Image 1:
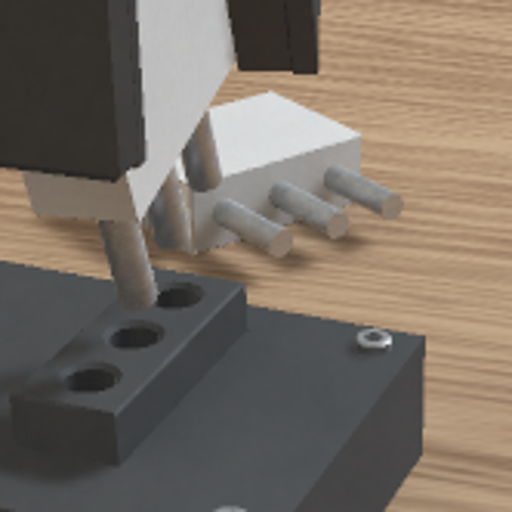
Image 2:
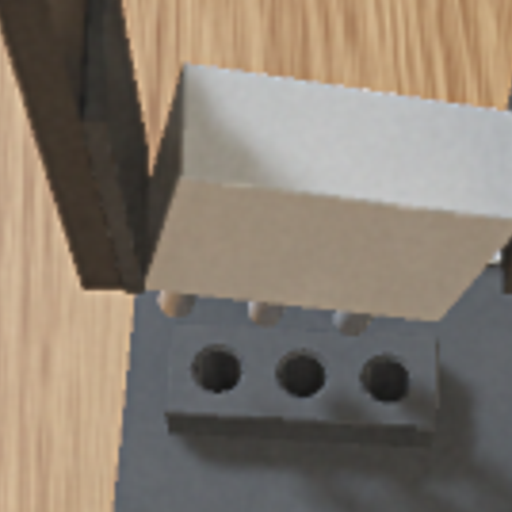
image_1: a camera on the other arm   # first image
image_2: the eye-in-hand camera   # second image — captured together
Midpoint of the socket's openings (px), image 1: [133, 334]
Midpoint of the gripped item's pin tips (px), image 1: [173, 238]
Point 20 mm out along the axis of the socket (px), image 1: [123, 187]
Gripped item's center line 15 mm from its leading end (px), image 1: [148, 137]
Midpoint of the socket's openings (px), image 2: [303, 374]
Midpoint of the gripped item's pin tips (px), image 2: [264, 310]
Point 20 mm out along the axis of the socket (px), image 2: [303, 308]
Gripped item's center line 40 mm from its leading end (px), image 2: [346, 162]
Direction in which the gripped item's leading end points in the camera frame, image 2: [-0.24, 0.20, 0.95]
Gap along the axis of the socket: 11.6 mm
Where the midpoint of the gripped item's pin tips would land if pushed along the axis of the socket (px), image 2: [266, 348]
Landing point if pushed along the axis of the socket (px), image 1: [178, 320]
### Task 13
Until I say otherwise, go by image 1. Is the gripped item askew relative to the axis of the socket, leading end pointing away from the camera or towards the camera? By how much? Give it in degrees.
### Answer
Away, 11.6°
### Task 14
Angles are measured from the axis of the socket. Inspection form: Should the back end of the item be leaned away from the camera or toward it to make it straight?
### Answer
The back end should be leaned 11.6° away from the camera.
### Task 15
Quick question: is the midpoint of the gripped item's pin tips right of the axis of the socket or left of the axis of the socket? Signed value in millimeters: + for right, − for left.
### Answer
5.7
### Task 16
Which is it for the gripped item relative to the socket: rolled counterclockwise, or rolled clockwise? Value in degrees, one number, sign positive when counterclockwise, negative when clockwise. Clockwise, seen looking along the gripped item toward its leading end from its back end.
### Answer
3.6
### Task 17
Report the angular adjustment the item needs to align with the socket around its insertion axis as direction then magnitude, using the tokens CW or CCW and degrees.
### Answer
CW 3.6
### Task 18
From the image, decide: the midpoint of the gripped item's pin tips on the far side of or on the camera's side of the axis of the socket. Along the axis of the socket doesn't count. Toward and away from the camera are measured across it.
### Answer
Far side
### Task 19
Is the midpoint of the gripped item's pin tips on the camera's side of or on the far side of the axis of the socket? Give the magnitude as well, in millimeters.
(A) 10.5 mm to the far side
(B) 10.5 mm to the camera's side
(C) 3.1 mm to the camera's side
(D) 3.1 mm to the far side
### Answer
D
